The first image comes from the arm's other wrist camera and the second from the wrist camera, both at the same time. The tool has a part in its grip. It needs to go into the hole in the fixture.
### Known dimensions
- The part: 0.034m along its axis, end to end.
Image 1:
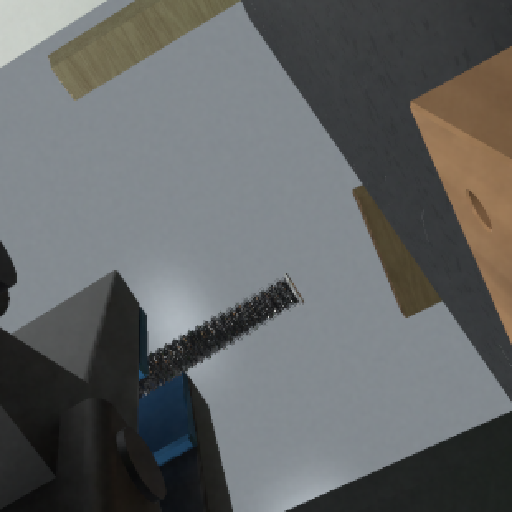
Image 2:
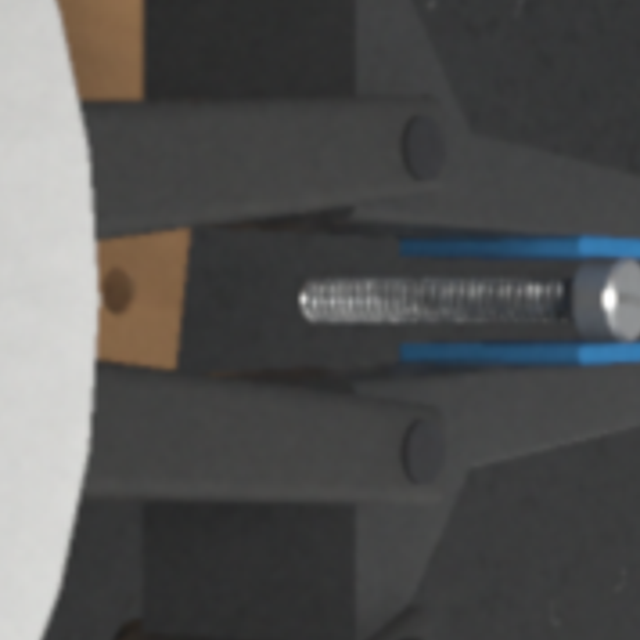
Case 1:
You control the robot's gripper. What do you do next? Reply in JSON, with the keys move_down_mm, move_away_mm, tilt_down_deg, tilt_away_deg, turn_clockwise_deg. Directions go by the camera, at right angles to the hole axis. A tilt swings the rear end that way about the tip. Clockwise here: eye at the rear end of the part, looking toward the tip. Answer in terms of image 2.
{"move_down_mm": 0.0, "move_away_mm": -3.5, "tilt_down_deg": 2, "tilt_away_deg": 3, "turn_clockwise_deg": 0}
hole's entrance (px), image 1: (478, 210)
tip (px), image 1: (295, 287)
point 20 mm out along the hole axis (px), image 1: (291, 304)
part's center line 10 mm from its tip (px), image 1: (215, 334)
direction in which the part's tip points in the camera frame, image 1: [0.84, -0.52, -0.16]
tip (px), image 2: (312, 300)
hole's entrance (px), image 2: (119, 290)
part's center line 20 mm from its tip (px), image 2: (497, 300)
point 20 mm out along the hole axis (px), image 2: (300, 299)
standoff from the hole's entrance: 18.9 mm
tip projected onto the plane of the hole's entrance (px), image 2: (143, 291)
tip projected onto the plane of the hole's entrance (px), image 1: (464, 201)
